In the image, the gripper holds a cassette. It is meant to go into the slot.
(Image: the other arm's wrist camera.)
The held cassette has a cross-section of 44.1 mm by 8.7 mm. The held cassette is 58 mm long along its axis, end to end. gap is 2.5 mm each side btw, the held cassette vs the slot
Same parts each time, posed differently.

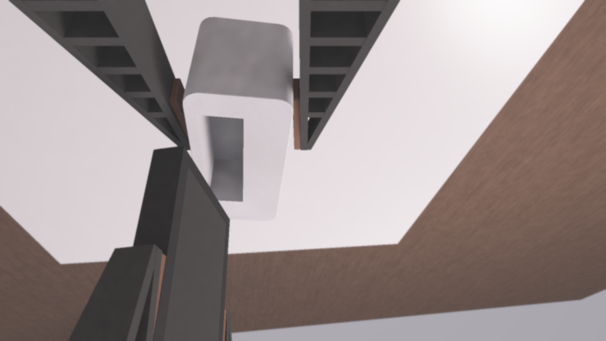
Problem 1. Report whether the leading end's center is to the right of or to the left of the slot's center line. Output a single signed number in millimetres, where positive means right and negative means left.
-7.3
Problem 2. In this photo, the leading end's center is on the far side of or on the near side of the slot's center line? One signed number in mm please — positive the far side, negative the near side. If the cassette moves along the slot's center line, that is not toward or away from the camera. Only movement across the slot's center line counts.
-1.1
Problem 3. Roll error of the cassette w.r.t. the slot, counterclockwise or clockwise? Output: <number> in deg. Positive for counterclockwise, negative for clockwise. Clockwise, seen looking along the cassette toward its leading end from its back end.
15
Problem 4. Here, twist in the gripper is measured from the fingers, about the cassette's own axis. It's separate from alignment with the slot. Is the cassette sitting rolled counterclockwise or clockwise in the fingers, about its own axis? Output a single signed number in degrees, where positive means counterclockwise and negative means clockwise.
0
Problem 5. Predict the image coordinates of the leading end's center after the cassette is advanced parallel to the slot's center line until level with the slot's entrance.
(202, 160)

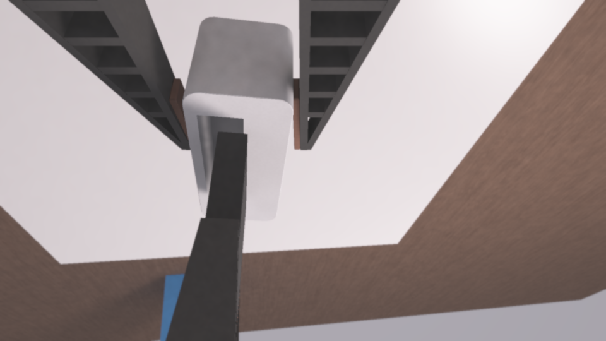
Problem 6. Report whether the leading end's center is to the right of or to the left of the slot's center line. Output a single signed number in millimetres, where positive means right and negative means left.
3.9
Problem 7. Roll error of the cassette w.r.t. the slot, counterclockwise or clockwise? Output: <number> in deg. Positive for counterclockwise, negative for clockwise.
0
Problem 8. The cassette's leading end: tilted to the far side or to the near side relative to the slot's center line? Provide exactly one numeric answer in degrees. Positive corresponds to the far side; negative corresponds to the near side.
0
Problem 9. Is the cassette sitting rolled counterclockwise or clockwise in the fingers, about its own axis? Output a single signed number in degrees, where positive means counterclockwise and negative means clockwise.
0
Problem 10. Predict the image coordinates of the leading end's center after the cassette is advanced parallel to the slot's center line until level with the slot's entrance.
(234, 166)

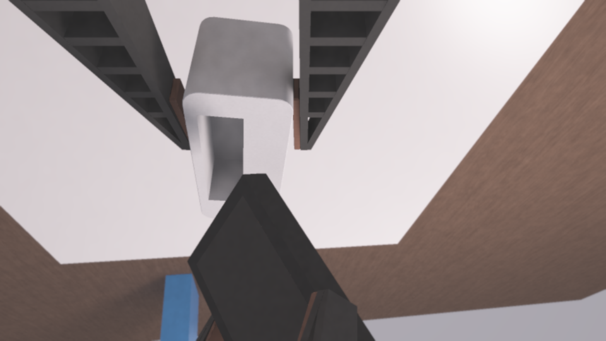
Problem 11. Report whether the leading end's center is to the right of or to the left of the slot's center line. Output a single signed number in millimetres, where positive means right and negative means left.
1.9
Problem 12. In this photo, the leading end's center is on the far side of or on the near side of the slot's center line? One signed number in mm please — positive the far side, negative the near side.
2.6
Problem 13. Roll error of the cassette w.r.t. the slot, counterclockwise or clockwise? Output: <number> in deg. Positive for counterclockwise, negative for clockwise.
-29
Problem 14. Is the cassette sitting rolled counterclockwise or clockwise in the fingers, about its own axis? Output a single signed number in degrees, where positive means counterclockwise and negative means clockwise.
-9
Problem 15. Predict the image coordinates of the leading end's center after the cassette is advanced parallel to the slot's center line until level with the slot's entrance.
(228, 170)

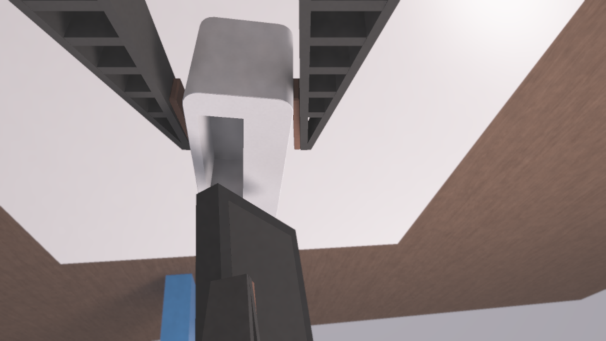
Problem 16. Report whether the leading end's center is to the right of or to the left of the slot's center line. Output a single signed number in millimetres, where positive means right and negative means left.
11.0
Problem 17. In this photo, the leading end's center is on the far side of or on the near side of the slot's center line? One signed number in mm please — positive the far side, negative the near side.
6.5
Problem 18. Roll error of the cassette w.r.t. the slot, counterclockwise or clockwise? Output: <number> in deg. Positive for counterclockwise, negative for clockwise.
38
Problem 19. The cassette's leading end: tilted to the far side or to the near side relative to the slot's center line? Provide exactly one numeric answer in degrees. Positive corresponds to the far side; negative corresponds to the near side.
2
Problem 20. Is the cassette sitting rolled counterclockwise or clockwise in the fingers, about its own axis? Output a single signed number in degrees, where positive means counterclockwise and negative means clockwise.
21
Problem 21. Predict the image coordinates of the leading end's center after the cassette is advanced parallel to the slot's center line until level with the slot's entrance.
(253, 178)

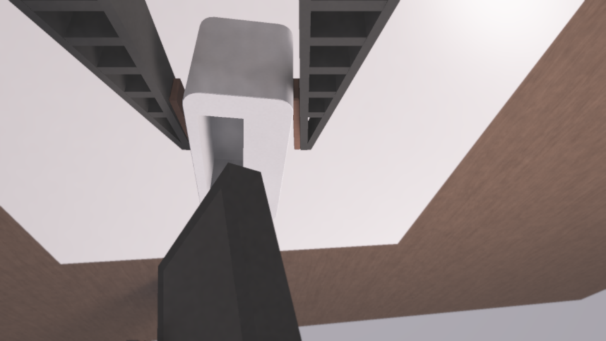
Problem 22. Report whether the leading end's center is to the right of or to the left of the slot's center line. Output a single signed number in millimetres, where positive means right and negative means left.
-3.3
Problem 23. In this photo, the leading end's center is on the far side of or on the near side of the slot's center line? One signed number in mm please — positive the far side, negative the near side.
-16.5
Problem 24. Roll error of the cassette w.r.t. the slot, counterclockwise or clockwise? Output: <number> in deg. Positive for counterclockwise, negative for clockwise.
-28
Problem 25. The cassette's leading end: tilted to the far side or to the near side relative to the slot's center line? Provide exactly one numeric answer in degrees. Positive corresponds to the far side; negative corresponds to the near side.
11
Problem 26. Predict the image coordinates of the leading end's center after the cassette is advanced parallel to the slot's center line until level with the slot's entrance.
(217, 133)

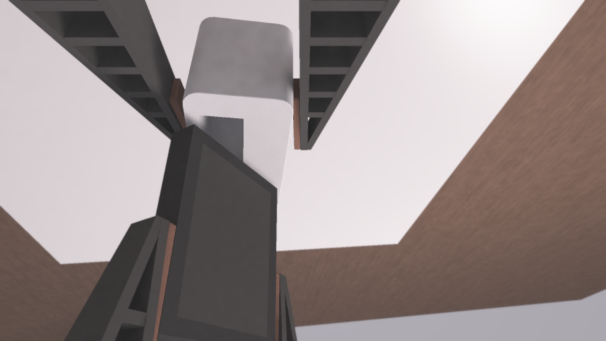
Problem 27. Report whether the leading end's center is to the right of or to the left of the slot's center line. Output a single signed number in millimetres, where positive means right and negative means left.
2.4
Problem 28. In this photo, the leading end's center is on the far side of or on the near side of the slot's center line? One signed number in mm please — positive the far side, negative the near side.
-4.0
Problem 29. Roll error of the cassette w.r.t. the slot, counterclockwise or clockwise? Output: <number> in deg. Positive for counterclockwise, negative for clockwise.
37
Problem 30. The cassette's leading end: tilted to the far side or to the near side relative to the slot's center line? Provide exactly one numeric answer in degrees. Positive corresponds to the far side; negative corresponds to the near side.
-2
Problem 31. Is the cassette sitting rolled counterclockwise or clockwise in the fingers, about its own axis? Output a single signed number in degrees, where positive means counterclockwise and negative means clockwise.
0
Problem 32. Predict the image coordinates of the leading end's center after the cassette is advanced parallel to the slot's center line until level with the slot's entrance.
(231, 159)

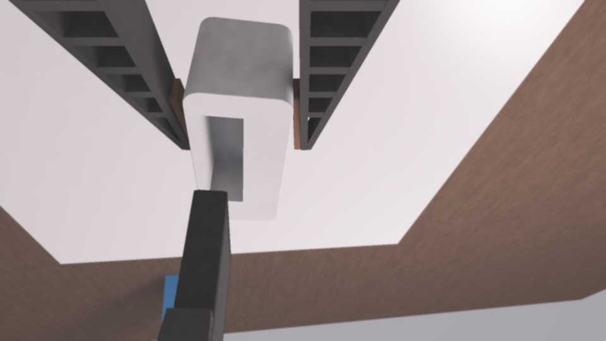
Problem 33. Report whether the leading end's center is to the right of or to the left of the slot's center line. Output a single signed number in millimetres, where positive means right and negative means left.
0.0
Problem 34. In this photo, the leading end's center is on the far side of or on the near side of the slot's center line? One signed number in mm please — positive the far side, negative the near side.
0.0
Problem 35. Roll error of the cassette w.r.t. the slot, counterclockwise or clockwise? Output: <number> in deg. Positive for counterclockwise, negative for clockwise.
0
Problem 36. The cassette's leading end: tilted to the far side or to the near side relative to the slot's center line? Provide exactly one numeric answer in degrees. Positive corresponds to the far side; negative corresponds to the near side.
0
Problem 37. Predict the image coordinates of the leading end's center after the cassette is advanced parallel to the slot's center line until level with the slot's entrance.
(223, 165)

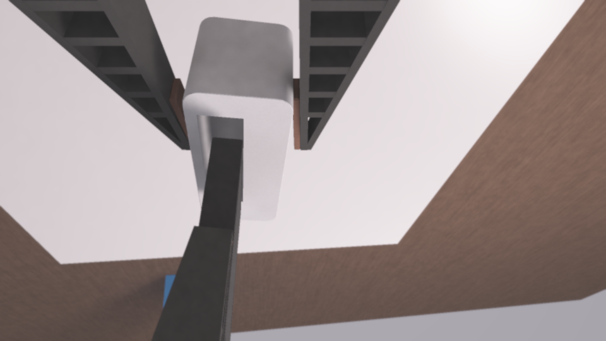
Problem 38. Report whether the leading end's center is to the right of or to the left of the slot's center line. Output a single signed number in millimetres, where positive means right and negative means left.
2.3
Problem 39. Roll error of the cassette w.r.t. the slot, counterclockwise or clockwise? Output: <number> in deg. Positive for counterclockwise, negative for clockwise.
-1
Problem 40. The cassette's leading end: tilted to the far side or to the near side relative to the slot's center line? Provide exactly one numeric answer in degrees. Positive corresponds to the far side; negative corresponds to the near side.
0
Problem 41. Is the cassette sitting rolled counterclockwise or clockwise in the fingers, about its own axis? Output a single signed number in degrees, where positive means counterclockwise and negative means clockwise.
0
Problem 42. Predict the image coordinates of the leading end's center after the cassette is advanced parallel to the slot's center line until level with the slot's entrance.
(230, 165)
